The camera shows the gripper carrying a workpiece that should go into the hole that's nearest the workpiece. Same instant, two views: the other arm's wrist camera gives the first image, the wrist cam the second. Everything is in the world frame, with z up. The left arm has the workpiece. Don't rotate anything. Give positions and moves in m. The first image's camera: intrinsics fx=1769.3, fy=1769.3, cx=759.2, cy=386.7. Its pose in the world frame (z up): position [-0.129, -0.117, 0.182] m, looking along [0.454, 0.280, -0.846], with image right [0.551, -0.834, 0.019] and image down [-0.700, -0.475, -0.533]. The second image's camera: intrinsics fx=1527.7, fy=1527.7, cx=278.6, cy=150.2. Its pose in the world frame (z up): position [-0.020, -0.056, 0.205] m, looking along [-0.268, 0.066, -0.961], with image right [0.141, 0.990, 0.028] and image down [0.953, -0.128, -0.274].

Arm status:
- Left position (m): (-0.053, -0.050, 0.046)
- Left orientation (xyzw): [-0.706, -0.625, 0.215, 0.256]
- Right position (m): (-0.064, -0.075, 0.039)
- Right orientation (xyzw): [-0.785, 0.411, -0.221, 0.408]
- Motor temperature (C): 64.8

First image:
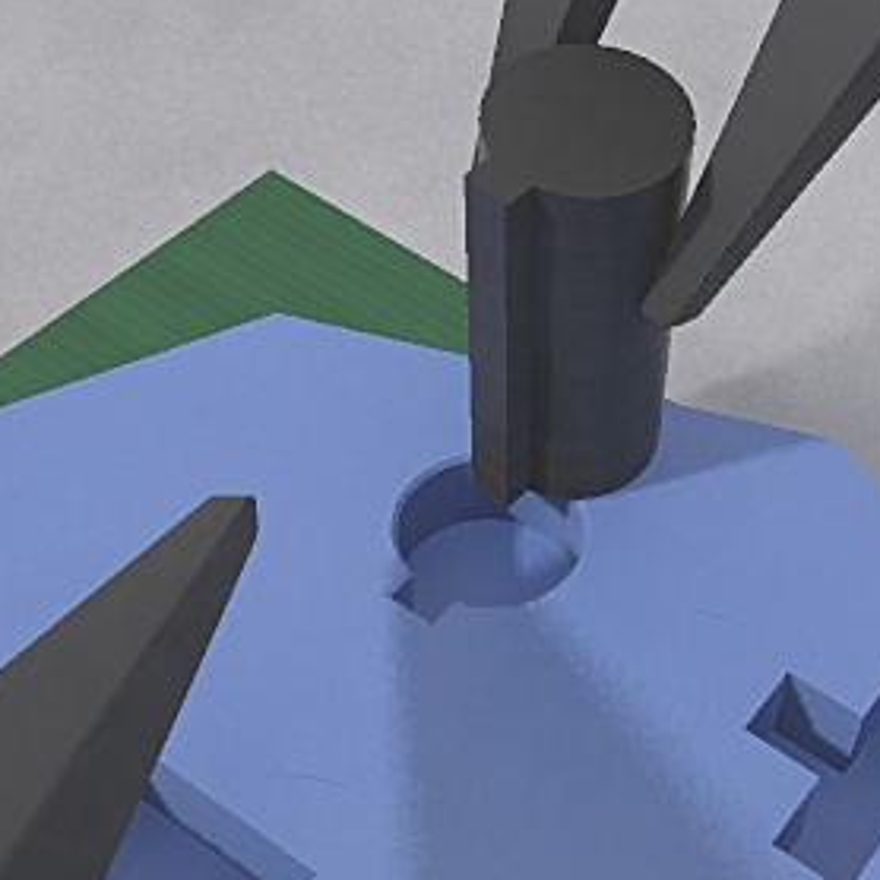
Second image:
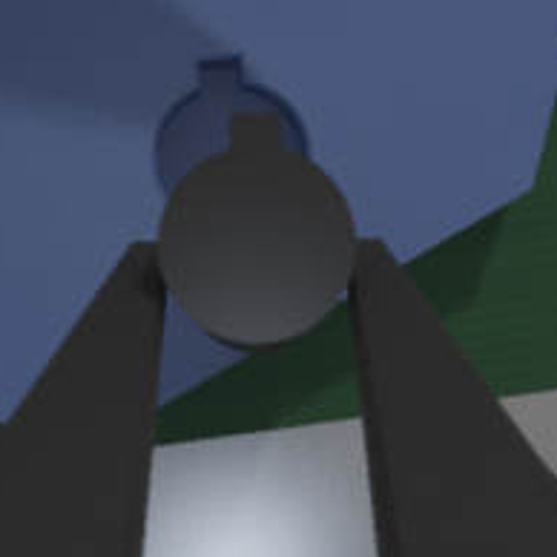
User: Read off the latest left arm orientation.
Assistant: [-0.706, -0.625, 0.215, 0.256]
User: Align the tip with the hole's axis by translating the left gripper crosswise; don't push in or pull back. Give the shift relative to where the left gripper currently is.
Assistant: (-0.015, -0.001, 0.003)
